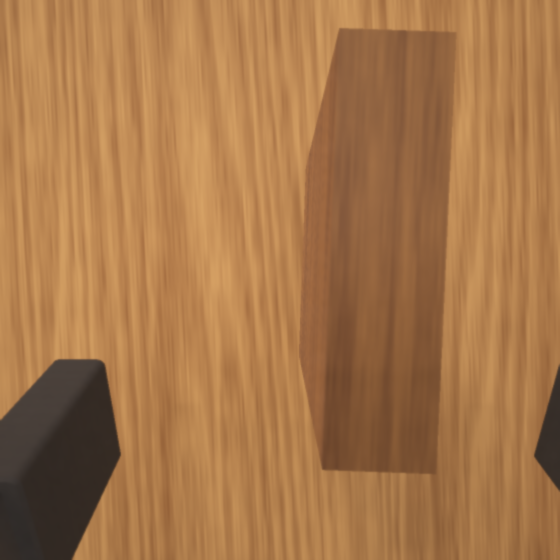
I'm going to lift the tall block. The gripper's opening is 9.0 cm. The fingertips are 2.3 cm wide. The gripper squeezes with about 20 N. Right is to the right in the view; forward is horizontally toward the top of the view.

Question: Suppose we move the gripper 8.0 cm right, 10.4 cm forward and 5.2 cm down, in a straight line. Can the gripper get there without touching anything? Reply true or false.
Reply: false
